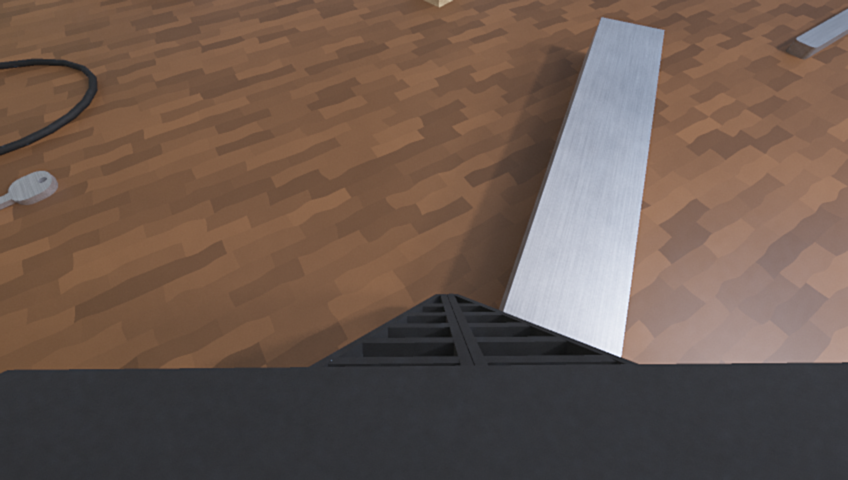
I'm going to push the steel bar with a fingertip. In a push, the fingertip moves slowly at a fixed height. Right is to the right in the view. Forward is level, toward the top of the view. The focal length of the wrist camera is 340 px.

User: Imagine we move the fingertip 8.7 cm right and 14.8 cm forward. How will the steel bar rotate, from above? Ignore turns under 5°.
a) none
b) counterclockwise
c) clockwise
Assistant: a
